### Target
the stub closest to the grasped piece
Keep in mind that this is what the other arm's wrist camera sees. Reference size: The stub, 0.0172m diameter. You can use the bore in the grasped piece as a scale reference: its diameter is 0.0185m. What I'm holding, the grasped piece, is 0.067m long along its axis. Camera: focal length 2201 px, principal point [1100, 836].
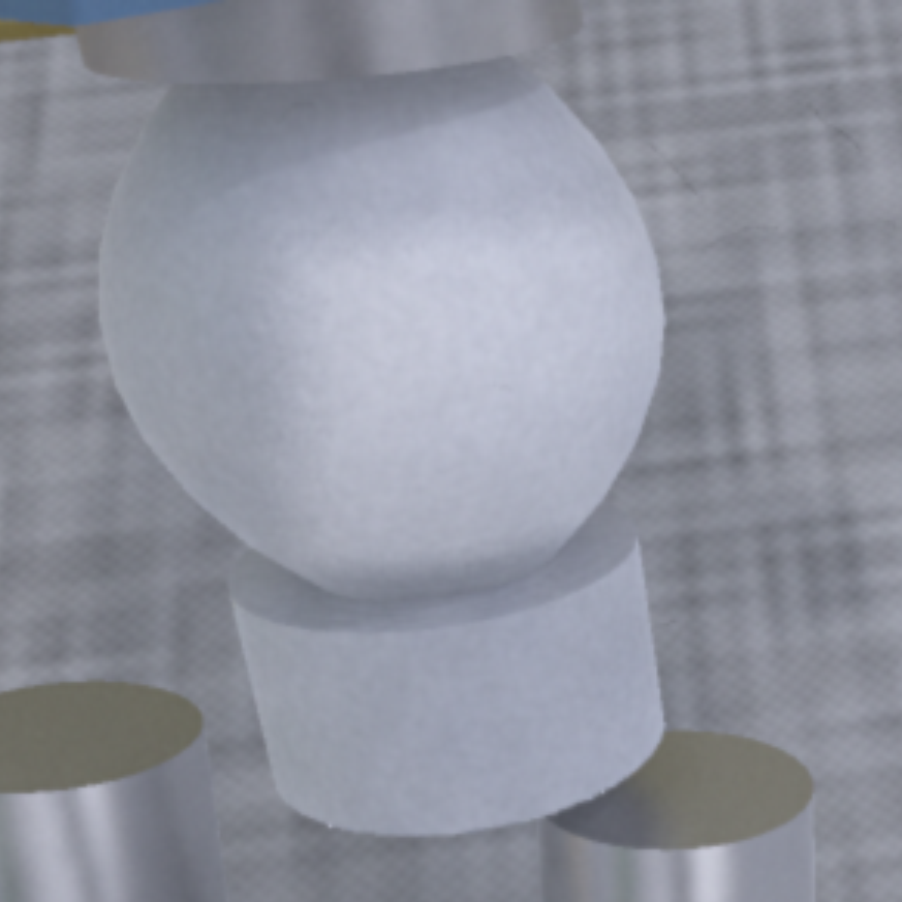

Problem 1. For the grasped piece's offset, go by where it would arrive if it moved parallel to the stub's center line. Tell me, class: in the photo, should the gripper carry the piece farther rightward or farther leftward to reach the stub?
It should carry it farther rightward.

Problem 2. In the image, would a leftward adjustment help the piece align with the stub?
No

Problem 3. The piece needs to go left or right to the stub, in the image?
Right

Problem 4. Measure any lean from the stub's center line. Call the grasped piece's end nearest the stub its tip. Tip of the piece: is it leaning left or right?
Right.

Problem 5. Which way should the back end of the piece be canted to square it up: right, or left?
It should be canted right.
